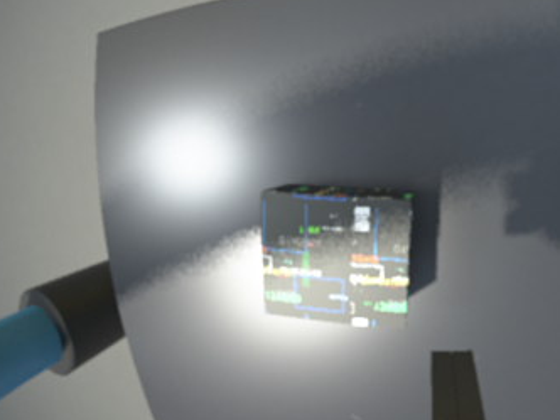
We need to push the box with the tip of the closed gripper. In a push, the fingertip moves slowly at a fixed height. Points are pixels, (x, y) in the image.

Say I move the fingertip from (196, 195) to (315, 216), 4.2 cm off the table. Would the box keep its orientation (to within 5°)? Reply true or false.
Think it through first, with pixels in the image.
In the image, it goes mostly right.
The center of mass is at (340, 251). Projected to the push's height, it's at (333, 259).
The push's line passes above the center of mass.
Pushing right, above the center of mass, turns it clockwise.
Answer: false
